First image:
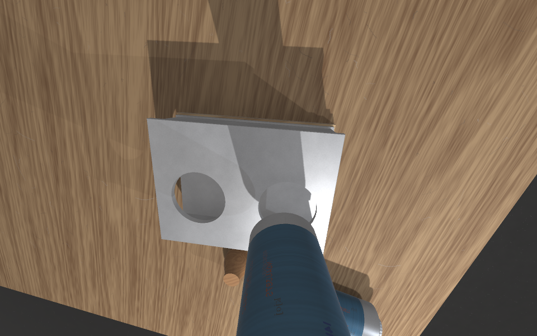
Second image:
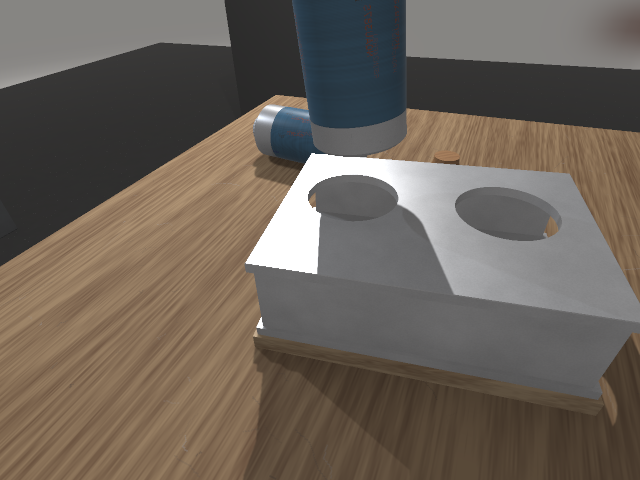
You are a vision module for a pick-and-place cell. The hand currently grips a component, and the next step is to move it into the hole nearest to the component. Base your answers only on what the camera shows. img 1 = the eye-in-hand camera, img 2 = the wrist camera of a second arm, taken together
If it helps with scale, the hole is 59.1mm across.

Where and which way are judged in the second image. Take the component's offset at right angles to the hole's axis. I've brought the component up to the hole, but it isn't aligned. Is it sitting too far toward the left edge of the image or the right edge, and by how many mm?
The right edge, 3.2 mm
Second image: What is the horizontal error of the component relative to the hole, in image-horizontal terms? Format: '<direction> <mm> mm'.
right 3.2 mm
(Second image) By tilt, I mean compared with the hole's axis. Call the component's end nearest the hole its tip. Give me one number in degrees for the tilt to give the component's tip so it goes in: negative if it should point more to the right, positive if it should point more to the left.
+6.4°
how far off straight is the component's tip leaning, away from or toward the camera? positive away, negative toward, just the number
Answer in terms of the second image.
-1.6°
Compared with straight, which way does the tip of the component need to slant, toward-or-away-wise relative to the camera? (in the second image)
Away from the camera
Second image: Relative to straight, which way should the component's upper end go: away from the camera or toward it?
Its upper end should go toward the camera.
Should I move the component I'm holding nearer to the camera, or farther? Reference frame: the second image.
I should move it nearer.
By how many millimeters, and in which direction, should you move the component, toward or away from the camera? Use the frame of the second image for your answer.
10.9 mm toward the camera
